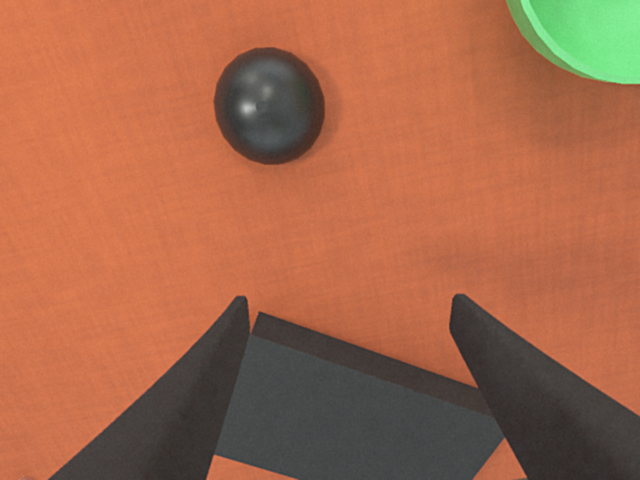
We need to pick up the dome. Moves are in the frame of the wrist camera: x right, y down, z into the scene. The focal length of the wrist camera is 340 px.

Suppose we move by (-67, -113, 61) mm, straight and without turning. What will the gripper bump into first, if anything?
The dome
